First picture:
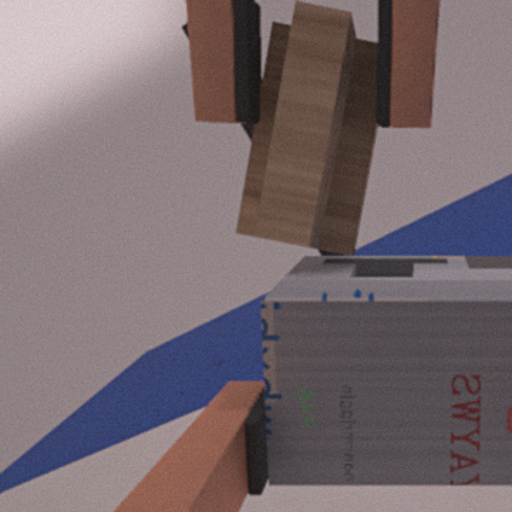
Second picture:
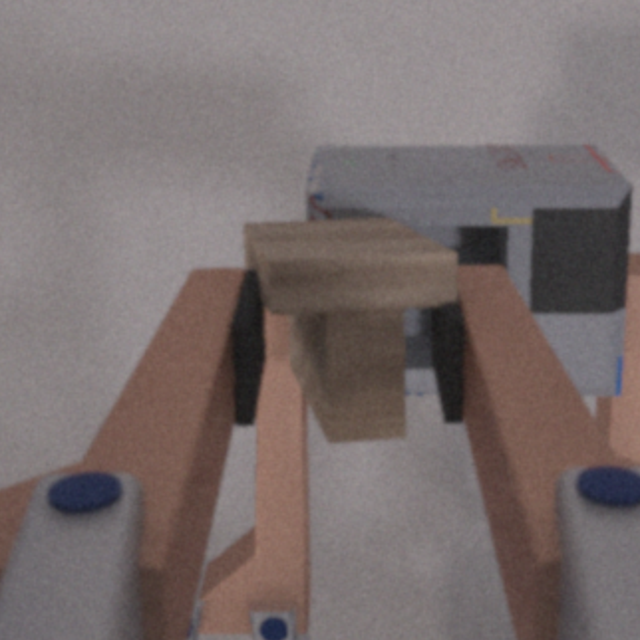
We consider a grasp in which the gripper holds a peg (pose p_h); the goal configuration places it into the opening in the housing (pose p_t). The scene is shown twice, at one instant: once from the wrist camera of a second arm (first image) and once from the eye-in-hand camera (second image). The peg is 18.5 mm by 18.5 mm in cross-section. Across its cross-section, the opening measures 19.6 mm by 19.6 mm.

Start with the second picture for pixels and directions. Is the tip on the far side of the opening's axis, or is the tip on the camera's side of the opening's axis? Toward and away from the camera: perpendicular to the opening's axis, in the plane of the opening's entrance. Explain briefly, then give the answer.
The second picture: tip at [318, 293], opening at [430, 299]
The first picture: tip at [290, 243], opening at [384, 267]
Let g be the gap along the axis, d the offset away from the second picture's camera, and s the offset to the right in the second picture
s ≈ -14.3 mm
In the second picture it looks -2.7 mm out along the axis: 0.33 g + 0.93 d + 0.14 s = -2.7
In the first picture it looks 3.6 mm out along the axis: 0.99 g - 0.15 d - 0.01 s = 3.6
Solving: g = 3.2 mm, d = -1.9 mm
So: camera's side
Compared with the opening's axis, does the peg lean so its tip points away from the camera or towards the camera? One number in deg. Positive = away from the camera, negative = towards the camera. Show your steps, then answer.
Tip at [318, 293]
30 mm back along its center line: [360, 343]
If it were straight, that would be at [304, 387]
The difference has a component of 40.6 px towards the camera
At about 9.22 px/mm, that's 40.6 / 9.22 = 4.4 mm
Its tail end leans asin(4.4 / 30) = 8° that way, so its tip points away from the camera
So: 8
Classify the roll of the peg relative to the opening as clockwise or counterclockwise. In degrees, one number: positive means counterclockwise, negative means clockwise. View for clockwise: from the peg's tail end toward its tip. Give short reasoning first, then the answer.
Across its tip, its midline runs from [245, 296] to [390, 289]
Matched to the opening, that would run from [245, 296] to [390, 289]
So it's rolled about 0°
So: 0
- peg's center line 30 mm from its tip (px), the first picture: [326, 45]
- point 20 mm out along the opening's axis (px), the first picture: [382, 130]
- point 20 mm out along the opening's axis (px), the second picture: [439, 356]
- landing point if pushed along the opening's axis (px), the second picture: [320, 285]
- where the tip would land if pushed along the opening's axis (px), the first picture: [291, 265]
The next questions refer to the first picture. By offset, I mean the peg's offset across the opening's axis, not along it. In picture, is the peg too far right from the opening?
No
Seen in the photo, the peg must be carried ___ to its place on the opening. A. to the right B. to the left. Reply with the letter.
A
